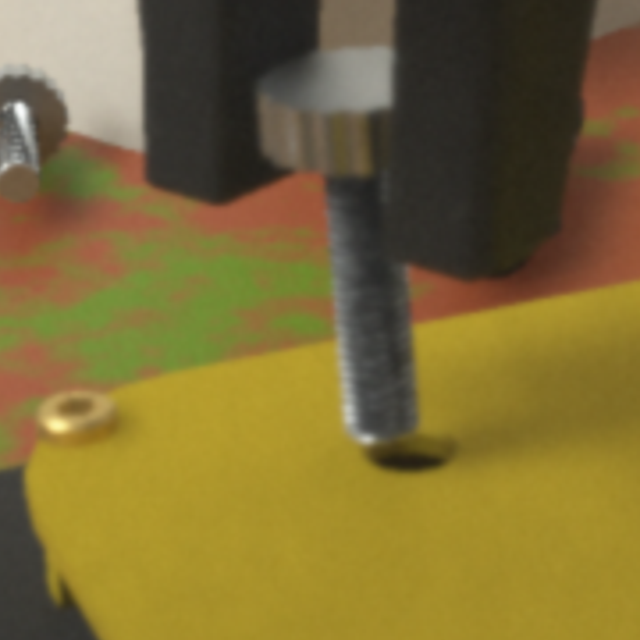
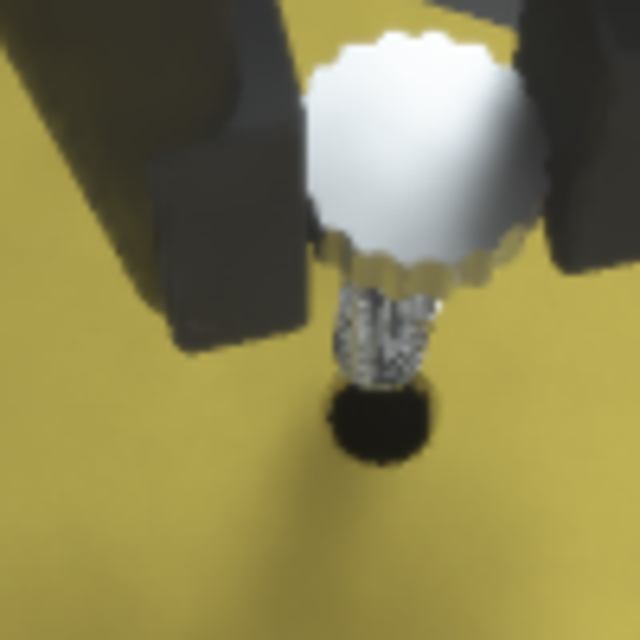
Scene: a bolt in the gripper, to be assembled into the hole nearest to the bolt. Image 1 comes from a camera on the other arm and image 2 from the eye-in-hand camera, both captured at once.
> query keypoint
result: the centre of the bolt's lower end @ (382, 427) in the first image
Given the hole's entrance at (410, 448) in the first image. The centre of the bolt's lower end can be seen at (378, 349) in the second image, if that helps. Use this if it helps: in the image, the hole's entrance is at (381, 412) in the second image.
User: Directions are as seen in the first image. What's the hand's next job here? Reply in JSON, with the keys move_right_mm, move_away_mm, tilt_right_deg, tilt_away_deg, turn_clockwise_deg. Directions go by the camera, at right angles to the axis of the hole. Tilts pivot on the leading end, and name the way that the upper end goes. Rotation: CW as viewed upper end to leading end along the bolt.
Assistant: {"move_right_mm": 1.8, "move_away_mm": 2.0, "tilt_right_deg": 3, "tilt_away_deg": 0, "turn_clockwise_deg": 0}
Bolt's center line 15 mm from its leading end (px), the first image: (365, 214)
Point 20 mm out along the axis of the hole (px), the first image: (408, 167)
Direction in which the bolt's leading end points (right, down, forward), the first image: [0.05, 0.91, 0.42]
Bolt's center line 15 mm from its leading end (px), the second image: (403, 230)
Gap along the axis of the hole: 2.7 mm
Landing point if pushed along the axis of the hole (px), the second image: (375, 366)
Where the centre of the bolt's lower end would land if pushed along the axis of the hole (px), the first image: (383, 463)
